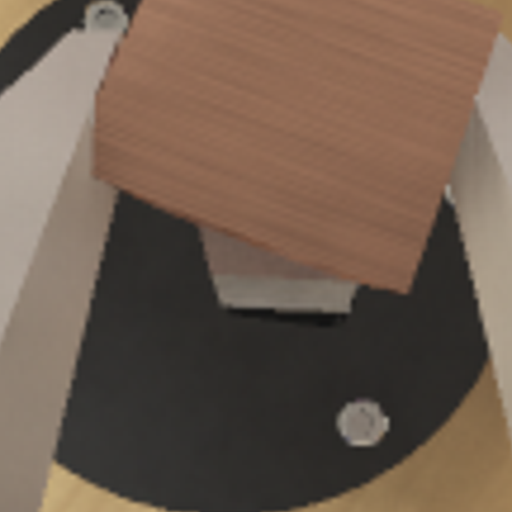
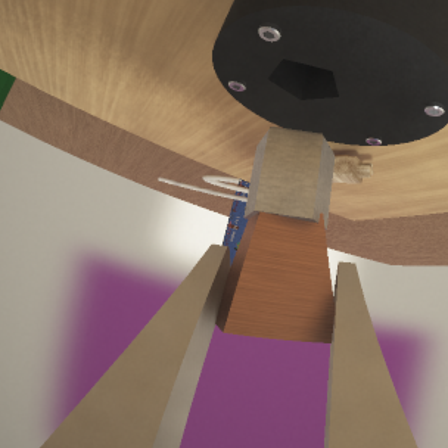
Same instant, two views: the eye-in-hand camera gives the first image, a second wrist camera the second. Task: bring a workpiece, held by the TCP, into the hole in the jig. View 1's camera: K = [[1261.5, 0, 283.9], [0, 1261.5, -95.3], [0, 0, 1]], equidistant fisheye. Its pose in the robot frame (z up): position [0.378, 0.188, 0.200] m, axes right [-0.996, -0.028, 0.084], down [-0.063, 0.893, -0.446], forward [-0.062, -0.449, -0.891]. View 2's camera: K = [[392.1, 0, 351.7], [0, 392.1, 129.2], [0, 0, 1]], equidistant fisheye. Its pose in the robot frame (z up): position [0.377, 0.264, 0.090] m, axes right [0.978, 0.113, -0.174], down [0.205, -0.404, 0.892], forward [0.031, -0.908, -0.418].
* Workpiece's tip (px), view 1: (288, 228)
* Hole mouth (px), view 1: (294, 248)
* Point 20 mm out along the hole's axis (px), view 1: (309, 217)
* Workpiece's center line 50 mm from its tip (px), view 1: (290, 107)
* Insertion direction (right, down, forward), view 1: [-0.08, 0.45, 0.89]
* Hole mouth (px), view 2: (304, 82)
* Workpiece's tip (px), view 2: (296, 143)
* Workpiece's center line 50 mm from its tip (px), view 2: (272, 315)
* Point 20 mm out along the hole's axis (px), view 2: (289, 137)
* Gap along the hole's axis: 22 mm
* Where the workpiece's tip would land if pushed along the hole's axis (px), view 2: (312, 80)
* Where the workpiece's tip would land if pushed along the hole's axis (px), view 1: (274, 261)
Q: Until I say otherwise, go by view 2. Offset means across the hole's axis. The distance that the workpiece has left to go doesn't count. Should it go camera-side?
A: No.
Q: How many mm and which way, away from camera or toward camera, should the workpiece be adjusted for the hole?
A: 2 mm away from the camera.
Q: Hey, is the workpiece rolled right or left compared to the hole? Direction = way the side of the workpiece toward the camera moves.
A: Left
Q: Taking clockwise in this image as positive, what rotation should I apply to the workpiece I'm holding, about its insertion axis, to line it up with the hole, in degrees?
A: +4°
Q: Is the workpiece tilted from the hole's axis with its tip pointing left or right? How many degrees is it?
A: Left, 5 deg
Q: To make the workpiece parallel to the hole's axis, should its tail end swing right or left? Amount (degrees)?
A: Left, 5 deg
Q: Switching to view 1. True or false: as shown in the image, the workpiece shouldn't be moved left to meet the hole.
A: True
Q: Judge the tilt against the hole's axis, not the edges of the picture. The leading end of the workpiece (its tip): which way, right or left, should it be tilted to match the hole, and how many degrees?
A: Left, 5°
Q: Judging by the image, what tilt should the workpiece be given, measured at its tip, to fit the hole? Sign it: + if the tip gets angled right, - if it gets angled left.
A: -5°
